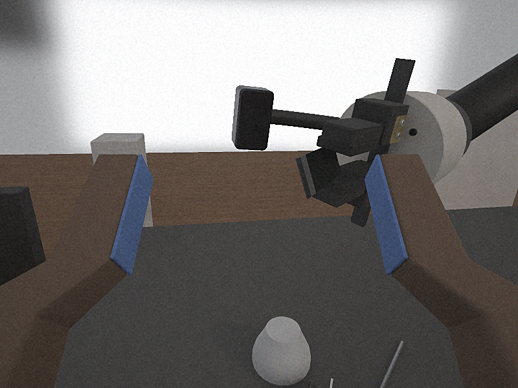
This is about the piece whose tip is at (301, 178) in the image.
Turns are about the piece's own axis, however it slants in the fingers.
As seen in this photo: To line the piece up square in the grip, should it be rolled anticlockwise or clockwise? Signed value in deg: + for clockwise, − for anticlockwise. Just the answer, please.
+29

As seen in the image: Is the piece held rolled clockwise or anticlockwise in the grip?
anticlockwise
